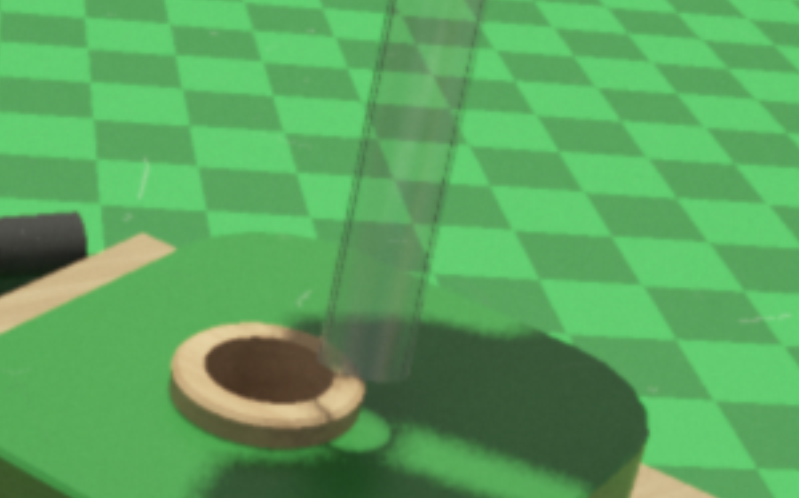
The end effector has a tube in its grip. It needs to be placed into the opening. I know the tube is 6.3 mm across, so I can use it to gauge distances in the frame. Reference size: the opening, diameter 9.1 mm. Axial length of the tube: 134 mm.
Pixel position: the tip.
(362, 365)

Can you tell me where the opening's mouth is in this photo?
(268, 369)

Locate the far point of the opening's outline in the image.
(275, 337)

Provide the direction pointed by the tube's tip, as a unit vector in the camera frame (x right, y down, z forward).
[-0.17, 0.93, 0.34]

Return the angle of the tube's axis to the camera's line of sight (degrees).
73

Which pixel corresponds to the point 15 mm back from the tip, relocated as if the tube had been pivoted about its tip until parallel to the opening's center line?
(400, 161)

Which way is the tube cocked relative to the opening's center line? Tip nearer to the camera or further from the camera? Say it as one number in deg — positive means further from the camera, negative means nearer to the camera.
-13

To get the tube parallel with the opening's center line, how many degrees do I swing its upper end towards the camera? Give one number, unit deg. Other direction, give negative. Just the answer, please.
+13

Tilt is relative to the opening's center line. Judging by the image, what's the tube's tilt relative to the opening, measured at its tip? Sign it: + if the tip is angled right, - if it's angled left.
-2°

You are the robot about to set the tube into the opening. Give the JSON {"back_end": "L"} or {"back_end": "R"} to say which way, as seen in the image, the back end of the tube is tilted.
{"back_end": "R"}

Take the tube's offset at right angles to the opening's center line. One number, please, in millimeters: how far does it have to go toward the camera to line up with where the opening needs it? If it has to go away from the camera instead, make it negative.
-1.4 mm
